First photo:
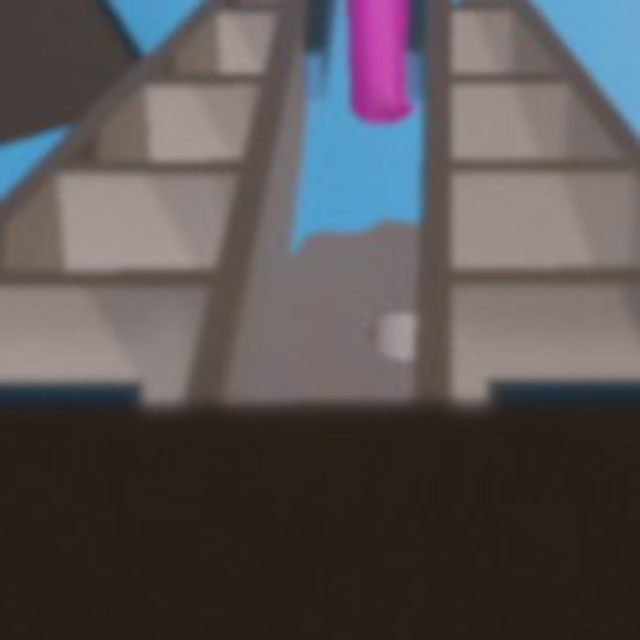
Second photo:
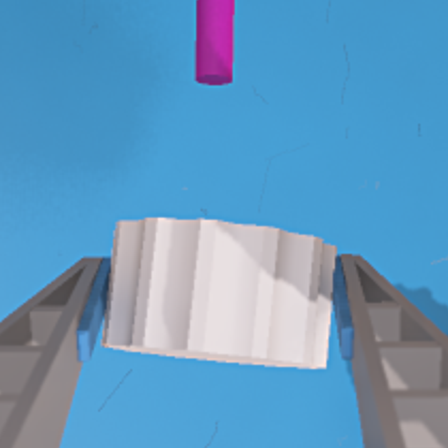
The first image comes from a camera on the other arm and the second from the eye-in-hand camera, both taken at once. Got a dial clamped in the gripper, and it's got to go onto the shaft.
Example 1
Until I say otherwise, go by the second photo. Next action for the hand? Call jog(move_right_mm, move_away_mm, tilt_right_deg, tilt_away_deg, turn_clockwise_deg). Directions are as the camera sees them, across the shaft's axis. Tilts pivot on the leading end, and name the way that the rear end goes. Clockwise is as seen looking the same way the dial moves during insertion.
jog(-2.4, 2.5, 5, 0, 0)

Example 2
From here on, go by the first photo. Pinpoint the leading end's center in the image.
(402, 336)

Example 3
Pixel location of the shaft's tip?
(381, 105)

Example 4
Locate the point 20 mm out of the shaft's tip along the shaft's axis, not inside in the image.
(386, 275)

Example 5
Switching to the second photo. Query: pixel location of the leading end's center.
(225, 238)

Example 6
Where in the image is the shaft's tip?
(213, 80)

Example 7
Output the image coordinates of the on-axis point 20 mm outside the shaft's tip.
(210, 208)

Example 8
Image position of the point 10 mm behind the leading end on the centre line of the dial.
(218, 304)

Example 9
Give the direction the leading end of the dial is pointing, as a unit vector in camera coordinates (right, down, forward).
[0.10, -0.99, 0.14]

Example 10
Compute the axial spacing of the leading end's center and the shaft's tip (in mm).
24.9

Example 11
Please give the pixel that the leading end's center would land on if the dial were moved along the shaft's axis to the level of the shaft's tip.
(229, 76)

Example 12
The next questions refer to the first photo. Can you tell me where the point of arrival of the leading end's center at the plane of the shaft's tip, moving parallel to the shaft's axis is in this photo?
(397, 125)

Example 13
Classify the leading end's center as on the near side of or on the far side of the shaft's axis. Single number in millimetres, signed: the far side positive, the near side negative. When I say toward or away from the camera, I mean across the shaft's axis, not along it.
-3.1

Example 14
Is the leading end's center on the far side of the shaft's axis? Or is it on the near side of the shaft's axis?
near side
